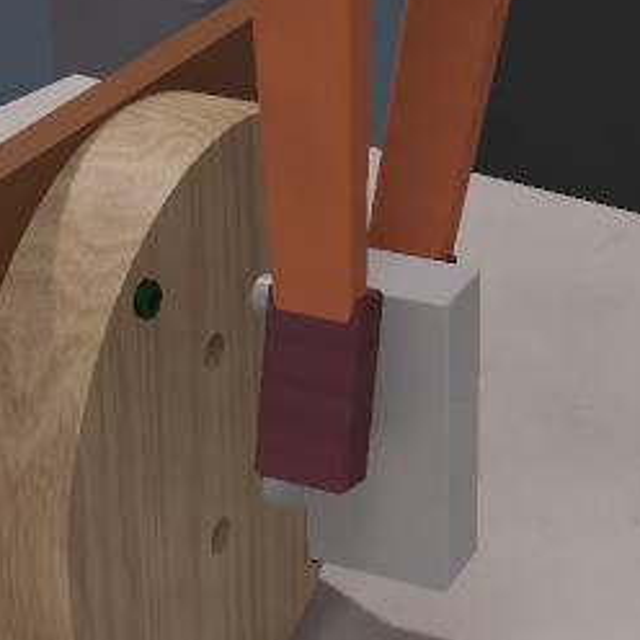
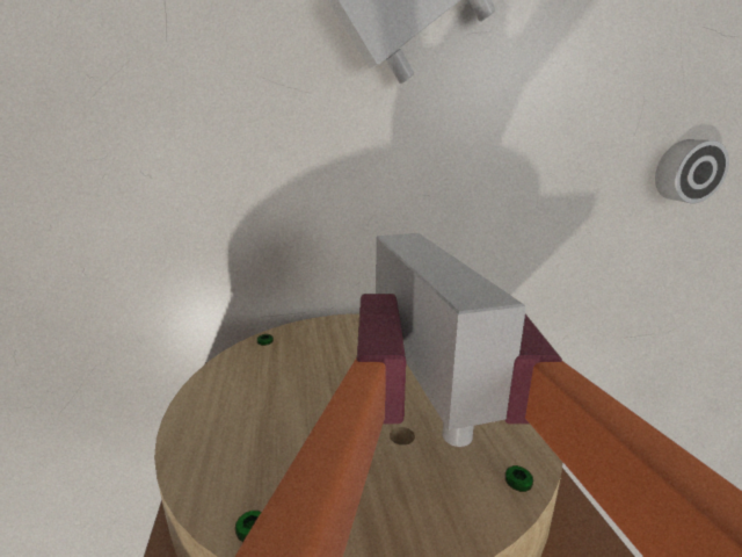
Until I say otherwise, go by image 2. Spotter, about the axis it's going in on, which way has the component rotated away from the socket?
Counterclockwise
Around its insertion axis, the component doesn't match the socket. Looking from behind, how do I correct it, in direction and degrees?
Clockwise by 3°
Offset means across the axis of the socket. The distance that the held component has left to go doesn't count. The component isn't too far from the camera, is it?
No, it isn't.
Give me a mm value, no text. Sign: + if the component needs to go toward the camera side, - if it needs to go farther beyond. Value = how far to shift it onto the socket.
-14.1
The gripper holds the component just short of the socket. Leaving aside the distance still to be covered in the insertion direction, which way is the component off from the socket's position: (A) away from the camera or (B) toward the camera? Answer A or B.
B
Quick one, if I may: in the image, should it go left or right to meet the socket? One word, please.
left
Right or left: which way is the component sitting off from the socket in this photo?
right
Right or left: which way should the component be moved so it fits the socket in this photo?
left
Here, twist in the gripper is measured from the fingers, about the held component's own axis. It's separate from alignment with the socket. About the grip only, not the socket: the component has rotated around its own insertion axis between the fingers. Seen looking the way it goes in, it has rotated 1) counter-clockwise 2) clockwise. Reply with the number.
1
